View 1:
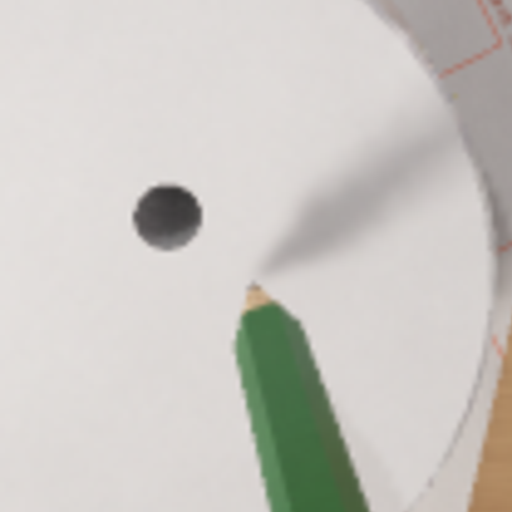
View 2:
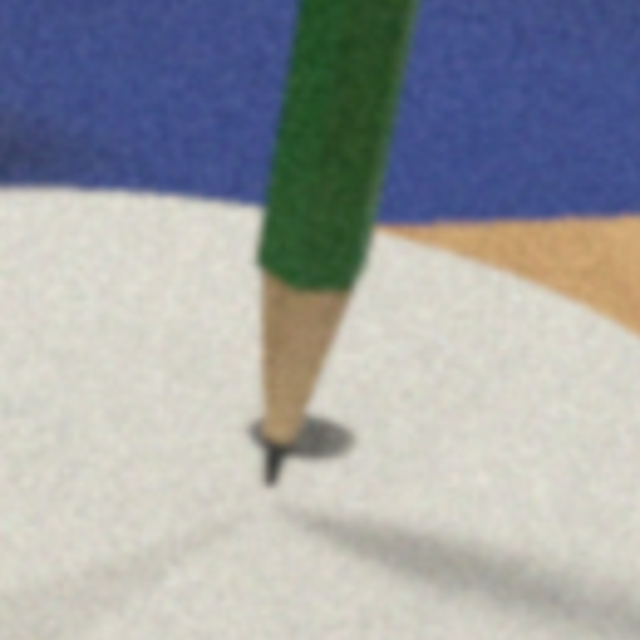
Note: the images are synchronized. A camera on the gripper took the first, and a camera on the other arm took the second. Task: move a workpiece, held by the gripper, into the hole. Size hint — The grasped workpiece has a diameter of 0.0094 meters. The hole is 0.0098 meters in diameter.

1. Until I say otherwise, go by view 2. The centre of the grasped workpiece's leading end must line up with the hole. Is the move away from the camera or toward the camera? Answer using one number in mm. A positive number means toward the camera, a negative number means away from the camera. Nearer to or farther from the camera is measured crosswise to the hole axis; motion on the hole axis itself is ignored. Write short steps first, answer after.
View 2: leading end at (269, 485), hole at (301, 436)
View 1: leading end at (253, 285), hole at (167, 217)
Let g be the gap along the axis, d the offset away from view 2's camera, and s the offset to the right in view 2
s ≈ -2.2 mm
In view 2 it looks -4.4 mm out along the axis: 0.91 g + 0.41 d = -4.4
In view 1 it looks 14.4 mm across the axis (right is positive): -0.97 d + 0.23 s = 14.4
Solving: g = 2.1 mm, d = -15.4 mm
Final answer: -15.4
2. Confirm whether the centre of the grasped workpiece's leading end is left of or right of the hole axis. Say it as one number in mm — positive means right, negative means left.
-2.2
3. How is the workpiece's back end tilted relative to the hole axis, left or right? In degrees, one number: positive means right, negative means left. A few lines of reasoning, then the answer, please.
Leading end at (269, 485)
30 mm back along its center line: (331, 153)
If it were straight, that would be at (310, 135)
The difference has a component of 23.5 px right
At about 12.89 px/mm, that's 23.5 / 12.89 = 1.8 mm
Its back end leans asin(1.8 / 30) = 3° that way, so its leading end points left
Final answer: +3
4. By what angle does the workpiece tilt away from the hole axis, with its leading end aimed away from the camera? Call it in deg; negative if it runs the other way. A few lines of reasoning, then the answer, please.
If it were straight, the workpiece would be seen about 65° from end-on
It's seen about 59° from end-on
Its back end leans 65 - 59 = 6° toward the camera, so its leading end points away from the camera
Final answer: +6
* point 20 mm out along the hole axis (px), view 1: (155, 260)
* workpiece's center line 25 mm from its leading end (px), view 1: (271, 348)
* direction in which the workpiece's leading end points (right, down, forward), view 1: [-0.16, -0.08, 0.98]
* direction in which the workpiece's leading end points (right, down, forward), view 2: [-0.16, 0.76, 0.63]
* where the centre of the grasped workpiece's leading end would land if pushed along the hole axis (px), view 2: (267, 507)
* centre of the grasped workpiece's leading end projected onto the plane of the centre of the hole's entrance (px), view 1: (253, 280)
